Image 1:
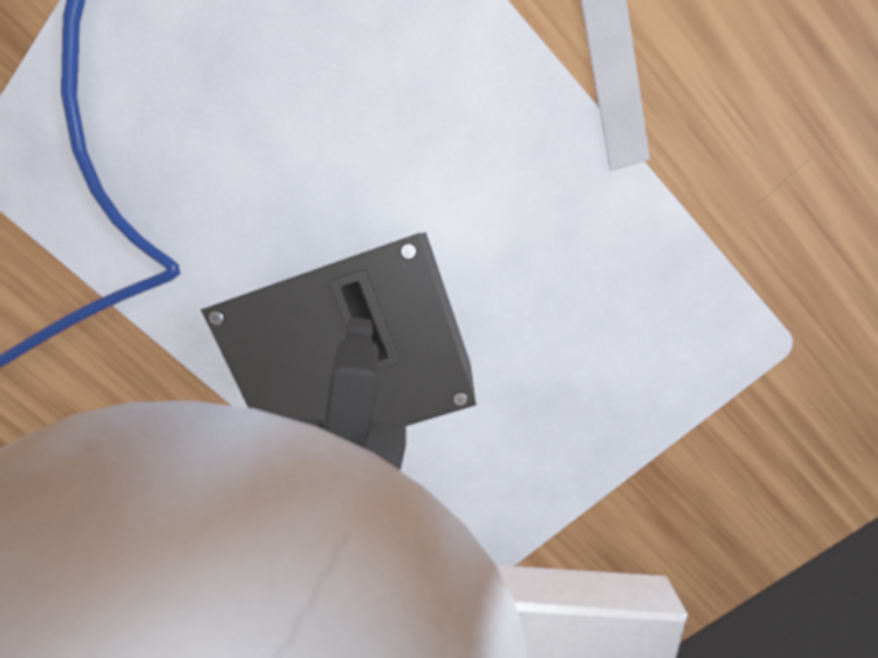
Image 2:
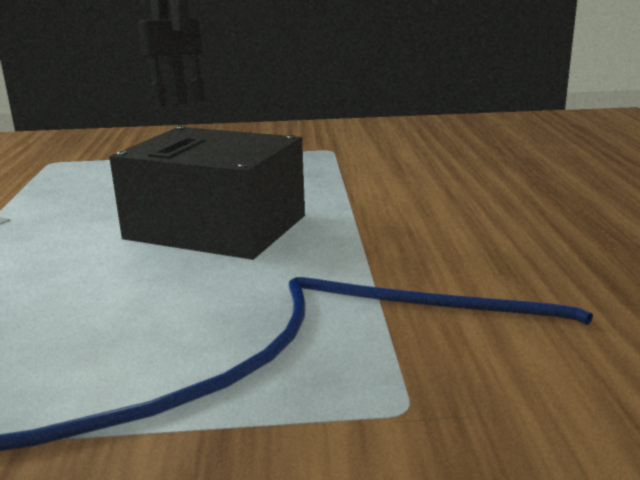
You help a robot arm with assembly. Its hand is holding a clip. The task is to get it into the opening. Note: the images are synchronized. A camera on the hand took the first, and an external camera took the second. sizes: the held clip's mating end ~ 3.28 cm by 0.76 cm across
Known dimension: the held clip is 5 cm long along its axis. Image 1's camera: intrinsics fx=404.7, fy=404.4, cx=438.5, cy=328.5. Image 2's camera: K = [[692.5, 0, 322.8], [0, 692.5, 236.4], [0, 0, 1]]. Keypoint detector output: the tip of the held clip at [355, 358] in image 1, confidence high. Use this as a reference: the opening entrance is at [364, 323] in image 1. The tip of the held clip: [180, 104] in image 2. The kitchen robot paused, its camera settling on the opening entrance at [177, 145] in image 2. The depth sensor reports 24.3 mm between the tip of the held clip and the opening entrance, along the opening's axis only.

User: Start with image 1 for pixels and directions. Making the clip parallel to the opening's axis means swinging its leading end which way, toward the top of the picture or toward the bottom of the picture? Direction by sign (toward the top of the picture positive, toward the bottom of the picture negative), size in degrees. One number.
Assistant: -4.8

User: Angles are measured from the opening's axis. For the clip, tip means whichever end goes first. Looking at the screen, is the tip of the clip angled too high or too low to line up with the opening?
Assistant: Too high

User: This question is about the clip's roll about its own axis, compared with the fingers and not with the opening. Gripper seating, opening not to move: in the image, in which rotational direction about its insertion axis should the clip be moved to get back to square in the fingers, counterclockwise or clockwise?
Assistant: Counterclockwise

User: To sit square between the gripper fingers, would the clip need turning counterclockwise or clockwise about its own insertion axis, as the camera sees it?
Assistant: Counterclockwise

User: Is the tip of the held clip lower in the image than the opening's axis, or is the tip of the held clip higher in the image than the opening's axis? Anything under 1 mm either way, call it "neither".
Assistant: Lower

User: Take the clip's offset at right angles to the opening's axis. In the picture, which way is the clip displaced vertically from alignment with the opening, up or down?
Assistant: Down

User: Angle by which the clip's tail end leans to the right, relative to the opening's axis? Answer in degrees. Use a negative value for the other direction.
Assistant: 10.5

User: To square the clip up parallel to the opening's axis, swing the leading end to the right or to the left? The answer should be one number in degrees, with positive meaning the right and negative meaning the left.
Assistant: 10.5

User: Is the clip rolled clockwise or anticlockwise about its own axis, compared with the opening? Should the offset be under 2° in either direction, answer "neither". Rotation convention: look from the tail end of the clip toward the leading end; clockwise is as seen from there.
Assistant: Clockwise

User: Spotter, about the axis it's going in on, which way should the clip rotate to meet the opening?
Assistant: Counterclockwise
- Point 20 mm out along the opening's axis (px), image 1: [352, 336]
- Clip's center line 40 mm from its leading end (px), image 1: [348, 420]
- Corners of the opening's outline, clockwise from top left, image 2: [155, 152], [186, 138], [197, 139], [167, 153]
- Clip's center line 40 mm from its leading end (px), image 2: [170, 36]
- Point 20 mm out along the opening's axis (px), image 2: [173, 113]
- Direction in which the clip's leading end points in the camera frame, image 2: [0.11, 0.97, 0.21]
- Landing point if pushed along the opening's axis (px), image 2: [185, 142]
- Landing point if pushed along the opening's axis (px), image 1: [369, 340]
